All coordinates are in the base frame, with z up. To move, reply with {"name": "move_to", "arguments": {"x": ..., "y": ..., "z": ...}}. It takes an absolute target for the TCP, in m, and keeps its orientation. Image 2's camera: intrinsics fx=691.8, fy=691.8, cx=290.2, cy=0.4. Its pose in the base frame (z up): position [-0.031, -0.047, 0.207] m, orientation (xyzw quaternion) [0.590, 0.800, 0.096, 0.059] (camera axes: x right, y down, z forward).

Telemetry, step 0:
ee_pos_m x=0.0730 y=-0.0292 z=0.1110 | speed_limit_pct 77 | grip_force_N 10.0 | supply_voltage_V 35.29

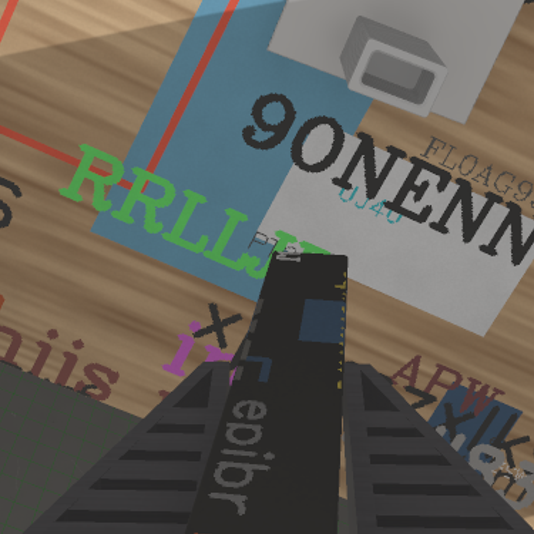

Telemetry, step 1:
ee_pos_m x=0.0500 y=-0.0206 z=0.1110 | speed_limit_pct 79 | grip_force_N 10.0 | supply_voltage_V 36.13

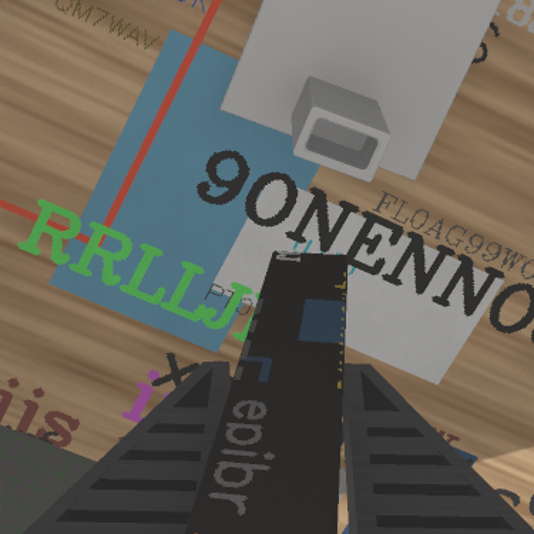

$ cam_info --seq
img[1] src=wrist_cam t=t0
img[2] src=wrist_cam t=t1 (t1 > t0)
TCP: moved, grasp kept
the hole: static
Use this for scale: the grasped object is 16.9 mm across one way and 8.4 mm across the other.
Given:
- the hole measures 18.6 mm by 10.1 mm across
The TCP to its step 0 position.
{"name": "move_to", "arguments": {"x": 0.0730, "y": -0.0292, "z": 0.1110}}

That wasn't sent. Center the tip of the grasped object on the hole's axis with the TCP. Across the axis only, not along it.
{"name": "move_to", "arguments": {"x": 0.0358, "y": -0.0136, "z": 0.1110}}

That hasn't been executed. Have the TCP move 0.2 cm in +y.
{"name": "move_to", "arguments": {"x": 0.0500, "y": -0.0186, "z": 0.1110}}
